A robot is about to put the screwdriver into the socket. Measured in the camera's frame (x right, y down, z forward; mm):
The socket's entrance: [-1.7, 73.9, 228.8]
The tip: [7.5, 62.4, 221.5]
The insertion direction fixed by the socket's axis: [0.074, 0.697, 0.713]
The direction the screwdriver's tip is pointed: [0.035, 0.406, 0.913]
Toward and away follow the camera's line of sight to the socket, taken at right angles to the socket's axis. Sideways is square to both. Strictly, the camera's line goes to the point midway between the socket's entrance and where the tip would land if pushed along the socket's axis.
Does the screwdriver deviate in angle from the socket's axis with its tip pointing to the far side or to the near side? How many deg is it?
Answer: 20 degrees to the far side

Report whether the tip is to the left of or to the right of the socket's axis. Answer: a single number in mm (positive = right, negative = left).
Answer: 10.4

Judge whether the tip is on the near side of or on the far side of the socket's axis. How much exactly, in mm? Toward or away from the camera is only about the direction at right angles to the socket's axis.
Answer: 2.0 mm to the far side
